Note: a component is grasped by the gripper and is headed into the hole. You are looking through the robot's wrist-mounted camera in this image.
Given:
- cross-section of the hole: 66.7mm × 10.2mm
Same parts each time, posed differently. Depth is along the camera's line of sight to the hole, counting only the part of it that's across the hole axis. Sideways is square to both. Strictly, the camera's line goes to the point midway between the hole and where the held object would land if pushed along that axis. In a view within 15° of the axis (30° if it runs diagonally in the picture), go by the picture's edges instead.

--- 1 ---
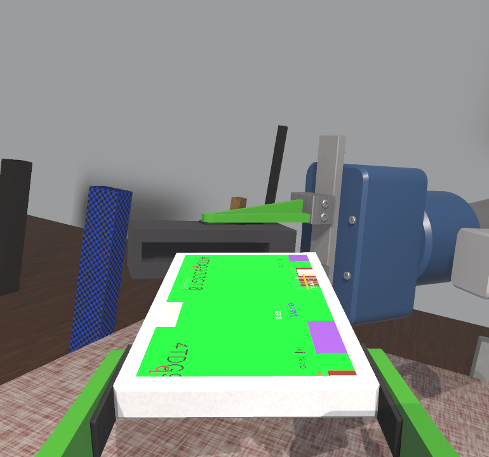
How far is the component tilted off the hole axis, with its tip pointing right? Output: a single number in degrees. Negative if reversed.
18

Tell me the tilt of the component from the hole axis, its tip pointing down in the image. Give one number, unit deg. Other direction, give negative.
-4

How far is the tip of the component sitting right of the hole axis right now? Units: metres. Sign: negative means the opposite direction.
0.013

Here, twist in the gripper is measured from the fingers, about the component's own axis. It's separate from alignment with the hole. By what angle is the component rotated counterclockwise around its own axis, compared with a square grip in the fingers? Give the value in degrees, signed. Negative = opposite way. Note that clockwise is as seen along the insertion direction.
0
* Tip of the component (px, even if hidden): (246, 261)
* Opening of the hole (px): (208, 252)
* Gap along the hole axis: 0.022 m

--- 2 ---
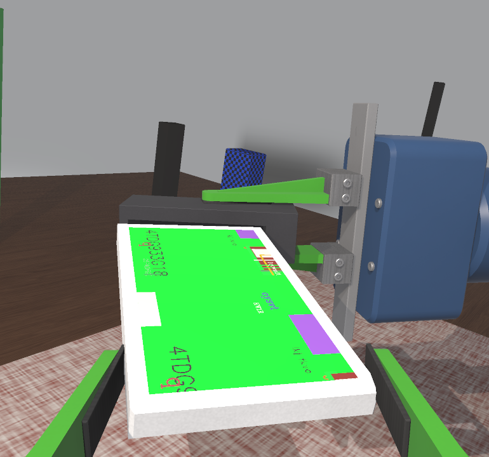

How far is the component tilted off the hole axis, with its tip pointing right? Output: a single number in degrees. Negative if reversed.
-17

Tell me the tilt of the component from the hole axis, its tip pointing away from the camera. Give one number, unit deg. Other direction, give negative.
-3

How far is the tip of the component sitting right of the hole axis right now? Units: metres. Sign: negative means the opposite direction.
-0.003

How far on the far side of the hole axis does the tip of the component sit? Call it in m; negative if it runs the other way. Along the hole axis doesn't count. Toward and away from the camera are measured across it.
-0.002

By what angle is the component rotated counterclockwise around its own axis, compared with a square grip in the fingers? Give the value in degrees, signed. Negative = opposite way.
-8
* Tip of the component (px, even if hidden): (190, 234)
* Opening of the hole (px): (197, 232)
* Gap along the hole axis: 0.012 m

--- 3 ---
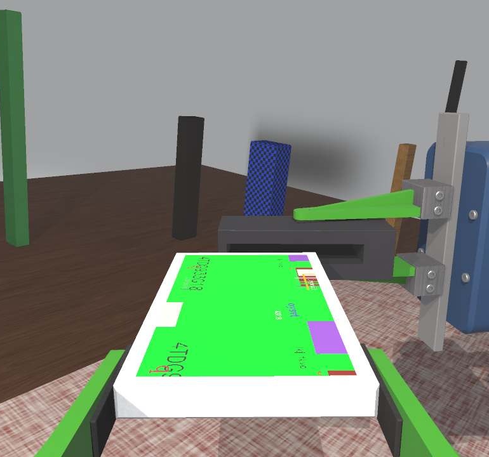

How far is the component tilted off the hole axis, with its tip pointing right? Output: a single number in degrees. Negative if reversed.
-2

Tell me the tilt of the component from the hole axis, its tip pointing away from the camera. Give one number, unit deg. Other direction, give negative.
1

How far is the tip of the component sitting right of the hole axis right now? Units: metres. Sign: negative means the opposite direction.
-0.024

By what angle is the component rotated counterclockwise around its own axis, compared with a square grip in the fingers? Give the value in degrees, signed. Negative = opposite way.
0
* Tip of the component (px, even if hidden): (246, 261)
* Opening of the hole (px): (295, 253)
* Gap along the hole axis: 0.006 m

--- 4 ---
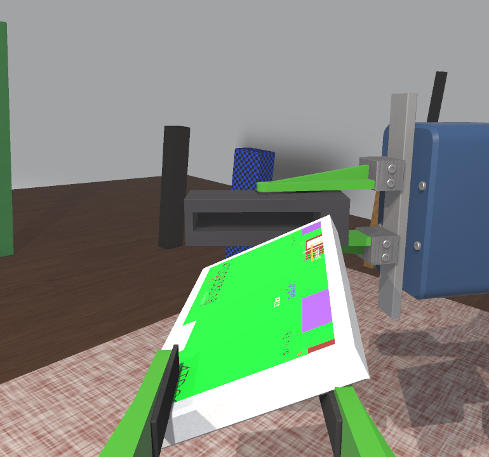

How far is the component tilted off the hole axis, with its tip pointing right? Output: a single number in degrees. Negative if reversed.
6

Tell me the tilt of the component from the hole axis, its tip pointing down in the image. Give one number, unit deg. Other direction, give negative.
-4

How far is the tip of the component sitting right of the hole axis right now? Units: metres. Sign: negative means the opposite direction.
0.005

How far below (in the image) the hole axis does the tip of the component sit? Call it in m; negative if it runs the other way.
0.008

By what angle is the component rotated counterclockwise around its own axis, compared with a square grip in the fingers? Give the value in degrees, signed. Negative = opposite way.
26
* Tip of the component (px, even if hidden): (268, 250)
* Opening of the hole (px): (256, 221)

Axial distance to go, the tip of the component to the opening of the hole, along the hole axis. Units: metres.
Hard to tell when looking along the axis: about 0.009 to 0.036 m. A side view would settle it.

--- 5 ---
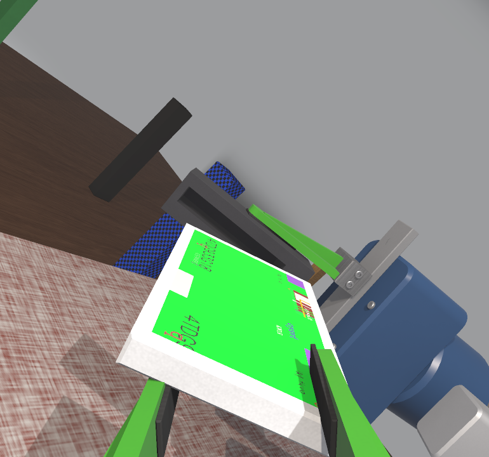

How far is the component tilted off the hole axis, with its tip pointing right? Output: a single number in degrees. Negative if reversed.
0

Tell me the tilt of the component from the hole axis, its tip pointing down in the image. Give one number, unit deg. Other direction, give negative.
-3

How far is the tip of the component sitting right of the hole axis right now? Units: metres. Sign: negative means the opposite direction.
0.007

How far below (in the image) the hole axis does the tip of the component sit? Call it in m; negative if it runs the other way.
0.008

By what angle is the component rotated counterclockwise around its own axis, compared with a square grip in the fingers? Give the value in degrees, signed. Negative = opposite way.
-27
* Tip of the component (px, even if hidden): (245, 261)
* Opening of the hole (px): (232, 233)

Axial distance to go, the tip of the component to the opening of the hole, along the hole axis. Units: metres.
Hard to tell when looking along the axis: about 0.011 to 0.038 m. A side view would settle it.

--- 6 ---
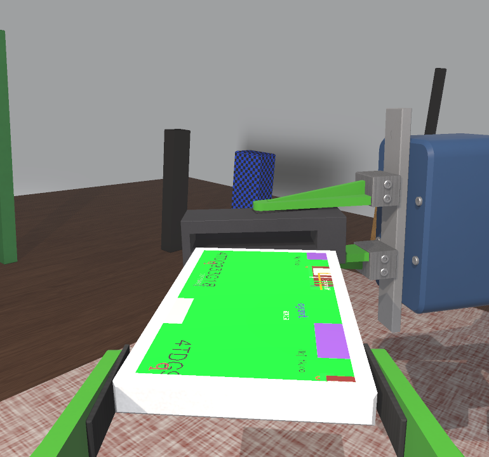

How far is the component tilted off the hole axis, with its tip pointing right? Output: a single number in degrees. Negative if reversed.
5

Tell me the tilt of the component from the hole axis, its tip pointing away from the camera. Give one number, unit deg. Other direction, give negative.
-1

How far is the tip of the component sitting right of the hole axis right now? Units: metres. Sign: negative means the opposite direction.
0.005

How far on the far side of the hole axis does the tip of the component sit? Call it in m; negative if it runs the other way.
0.002

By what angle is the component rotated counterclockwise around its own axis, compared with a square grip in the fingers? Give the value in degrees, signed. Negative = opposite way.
0
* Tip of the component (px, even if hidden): (264, 257)
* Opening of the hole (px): (253, 241)
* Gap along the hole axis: 0.024 m

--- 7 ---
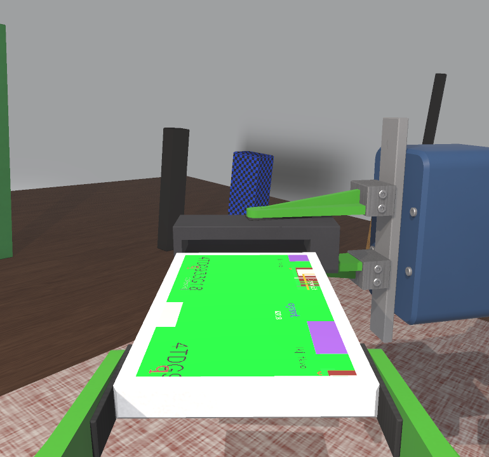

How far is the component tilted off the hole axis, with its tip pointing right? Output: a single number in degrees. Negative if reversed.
0

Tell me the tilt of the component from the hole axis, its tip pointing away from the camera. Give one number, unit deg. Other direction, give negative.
0

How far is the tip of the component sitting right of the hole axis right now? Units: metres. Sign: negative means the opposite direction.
0.000

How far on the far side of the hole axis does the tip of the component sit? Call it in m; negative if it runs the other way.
0.000

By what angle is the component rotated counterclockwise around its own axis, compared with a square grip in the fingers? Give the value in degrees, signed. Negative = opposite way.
0
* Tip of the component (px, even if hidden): (246, 261)
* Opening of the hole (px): (246, 249)
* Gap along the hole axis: 0.021 m

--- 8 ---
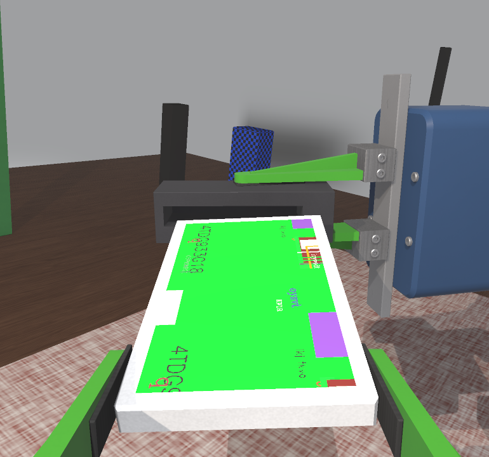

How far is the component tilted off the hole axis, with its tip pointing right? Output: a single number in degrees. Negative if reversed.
0

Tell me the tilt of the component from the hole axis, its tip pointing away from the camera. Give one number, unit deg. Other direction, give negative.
-8

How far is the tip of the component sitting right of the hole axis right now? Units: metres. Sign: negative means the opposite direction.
0.008

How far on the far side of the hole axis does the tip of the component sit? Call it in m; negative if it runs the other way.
0.002

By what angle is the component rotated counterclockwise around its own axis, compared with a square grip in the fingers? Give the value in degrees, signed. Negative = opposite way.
3
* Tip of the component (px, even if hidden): (248, 226)
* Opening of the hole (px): (233, 216)
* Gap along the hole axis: 0.008 m
